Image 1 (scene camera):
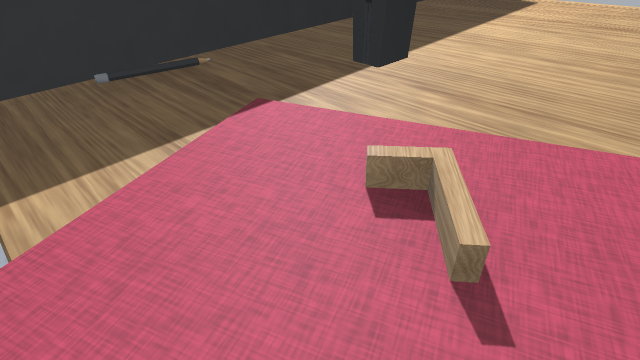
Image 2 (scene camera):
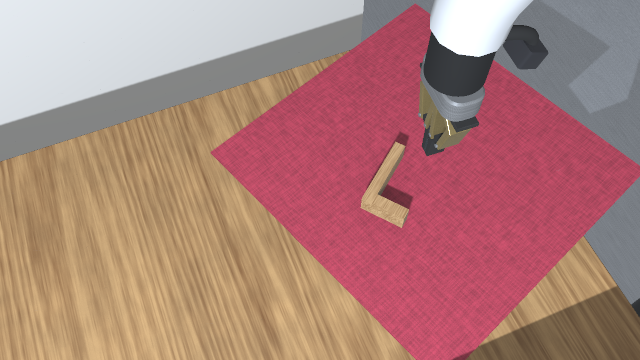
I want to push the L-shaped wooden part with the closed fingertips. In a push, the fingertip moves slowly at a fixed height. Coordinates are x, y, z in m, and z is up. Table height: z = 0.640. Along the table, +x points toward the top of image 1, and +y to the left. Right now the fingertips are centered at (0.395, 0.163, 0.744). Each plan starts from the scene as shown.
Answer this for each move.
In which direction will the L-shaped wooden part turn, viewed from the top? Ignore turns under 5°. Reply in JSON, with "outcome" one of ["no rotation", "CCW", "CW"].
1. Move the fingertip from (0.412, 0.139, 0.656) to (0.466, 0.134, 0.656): {"outcome": "CW"}
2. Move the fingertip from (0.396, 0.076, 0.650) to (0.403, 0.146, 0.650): {"outcome": "CW"}
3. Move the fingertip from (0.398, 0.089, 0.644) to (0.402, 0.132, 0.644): {"outcome": "CW"}
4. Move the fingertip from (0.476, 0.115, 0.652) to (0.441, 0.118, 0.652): {"outcome": "no rotation"}
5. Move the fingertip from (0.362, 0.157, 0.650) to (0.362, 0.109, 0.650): {"outcome": "CCW"}
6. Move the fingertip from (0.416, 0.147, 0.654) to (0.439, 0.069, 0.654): {"outcome": "CW"}
